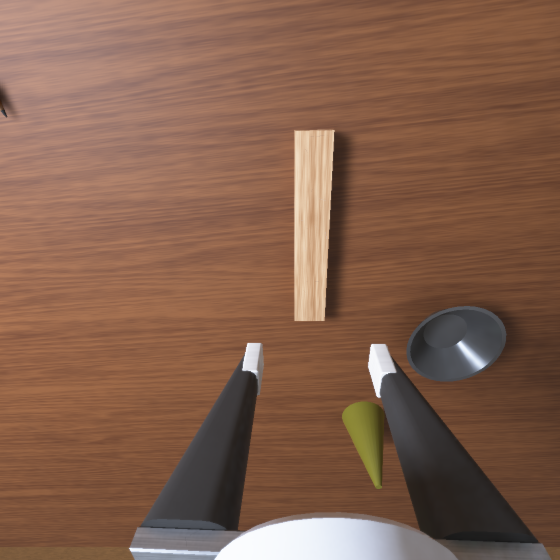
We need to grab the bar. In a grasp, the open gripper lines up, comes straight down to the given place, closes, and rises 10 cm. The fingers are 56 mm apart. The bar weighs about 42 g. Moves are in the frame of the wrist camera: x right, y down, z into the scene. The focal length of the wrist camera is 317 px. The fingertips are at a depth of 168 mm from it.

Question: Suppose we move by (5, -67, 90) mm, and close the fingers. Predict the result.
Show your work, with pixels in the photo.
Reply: Open fingertips: (275, 247) and (344, 246)
Their height above the table: 21 mm
Way in: clear.
Between the pads: nothing. They close 5 mm short of it.
Answer: The fingers miss it, and close on air.

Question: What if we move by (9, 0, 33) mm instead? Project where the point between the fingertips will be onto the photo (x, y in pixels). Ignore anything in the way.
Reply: (323, 342)

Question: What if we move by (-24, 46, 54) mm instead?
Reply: (272, 402)

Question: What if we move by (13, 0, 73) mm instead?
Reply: (322, 332)

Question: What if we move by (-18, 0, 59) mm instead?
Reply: (281, 335)
